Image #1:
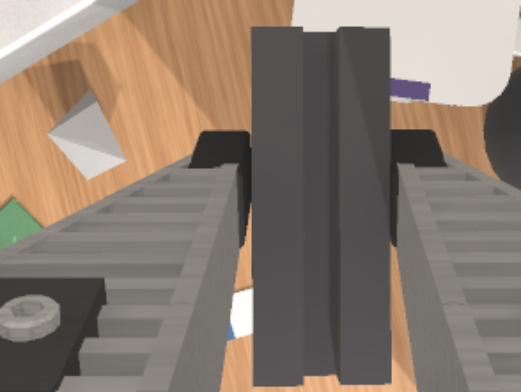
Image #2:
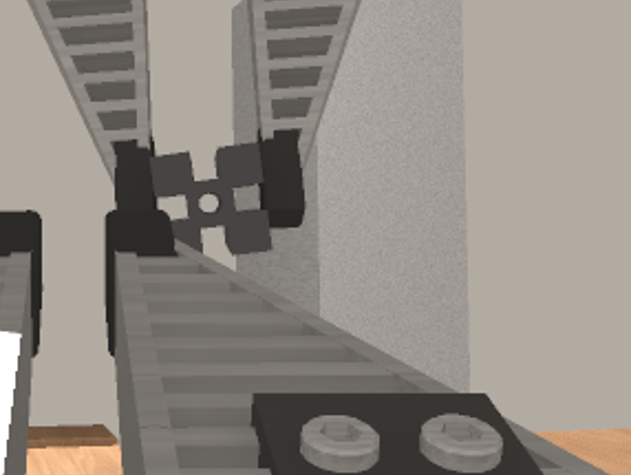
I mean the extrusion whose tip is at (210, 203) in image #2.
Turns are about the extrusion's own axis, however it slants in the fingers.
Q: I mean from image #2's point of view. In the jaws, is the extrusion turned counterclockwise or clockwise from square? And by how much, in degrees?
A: counterclockwise, 4.3°

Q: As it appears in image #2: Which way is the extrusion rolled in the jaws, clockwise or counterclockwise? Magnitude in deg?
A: counterclockwise, 4.3°

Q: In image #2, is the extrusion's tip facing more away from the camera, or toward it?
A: toward

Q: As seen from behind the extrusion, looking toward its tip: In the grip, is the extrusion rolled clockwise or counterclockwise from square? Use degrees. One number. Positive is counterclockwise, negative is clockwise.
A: -4.3
